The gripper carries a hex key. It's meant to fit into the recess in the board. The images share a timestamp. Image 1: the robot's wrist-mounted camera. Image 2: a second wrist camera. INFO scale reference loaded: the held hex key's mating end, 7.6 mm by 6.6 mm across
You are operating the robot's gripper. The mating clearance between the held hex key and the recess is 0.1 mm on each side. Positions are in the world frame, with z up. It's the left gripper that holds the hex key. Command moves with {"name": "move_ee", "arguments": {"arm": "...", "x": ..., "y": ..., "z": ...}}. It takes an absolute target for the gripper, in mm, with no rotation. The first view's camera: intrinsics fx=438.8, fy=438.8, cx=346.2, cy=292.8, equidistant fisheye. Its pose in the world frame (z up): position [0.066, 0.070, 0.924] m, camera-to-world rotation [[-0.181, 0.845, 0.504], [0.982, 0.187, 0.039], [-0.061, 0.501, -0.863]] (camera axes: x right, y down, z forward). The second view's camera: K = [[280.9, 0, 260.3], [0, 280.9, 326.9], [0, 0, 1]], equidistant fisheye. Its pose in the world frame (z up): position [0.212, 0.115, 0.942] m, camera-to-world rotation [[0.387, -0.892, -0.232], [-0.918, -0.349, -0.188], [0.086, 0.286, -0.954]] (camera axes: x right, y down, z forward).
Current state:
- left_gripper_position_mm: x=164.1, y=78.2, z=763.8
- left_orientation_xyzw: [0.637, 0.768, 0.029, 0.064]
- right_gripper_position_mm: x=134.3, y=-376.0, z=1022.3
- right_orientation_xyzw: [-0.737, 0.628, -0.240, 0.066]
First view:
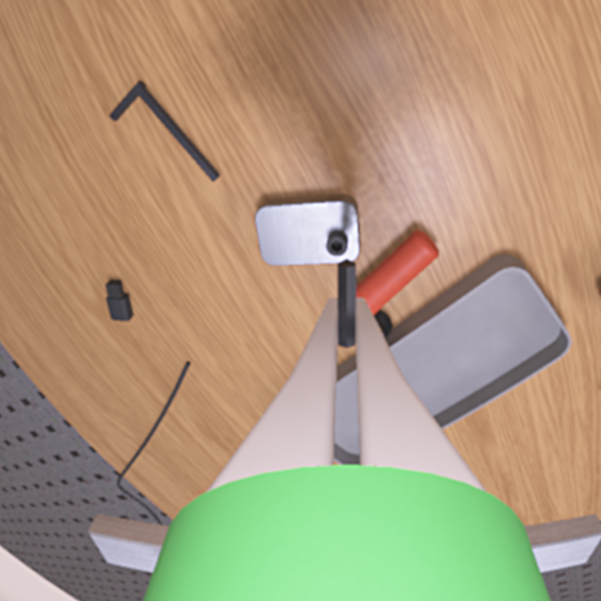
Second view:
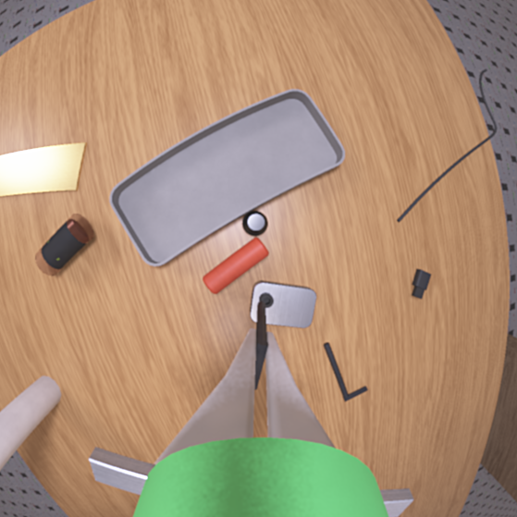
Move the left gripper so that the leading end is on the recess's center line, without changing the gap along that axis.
{"name": "move_ee", "arguments": {"arm": "left", "x": 165.5, "y": 70.9, "z": 763.8}}
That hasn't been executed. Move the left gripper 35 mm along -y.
{"name": "move_ee", "arguments": {"arm": "left", "x": 164.1, "y": 43.2, "z": 763.8}}
